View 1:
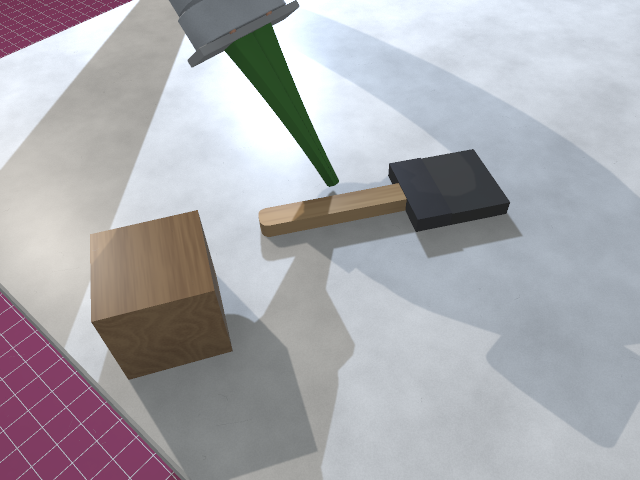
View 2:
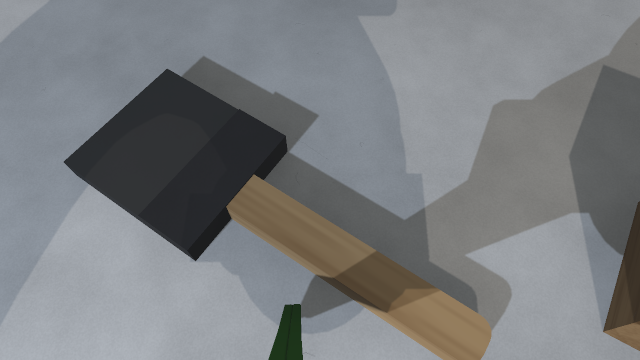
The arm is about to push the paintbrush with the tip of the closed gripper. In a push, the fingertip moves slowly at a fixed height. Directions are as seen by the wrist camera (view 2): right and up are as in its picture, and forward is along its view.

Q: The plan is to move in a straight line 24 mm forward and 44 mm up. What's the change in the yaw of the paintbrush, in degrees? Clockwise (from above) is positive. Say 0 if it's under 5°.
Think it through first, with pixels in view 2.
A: The push goes from (293, 314) to (297, 194).
In view 2, it goes mostly up.
The center of mass is at (234, 191).
The push's line passes right of the center of mass.
Pushing up, right of the center of mass, turns it counterclockwise.
Answer: -19

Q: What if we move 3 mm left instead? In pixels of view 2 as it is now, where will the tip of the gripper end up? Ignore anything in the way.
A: (285, 314)

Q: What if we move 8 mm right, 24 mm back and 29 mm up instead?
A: (314, 246)
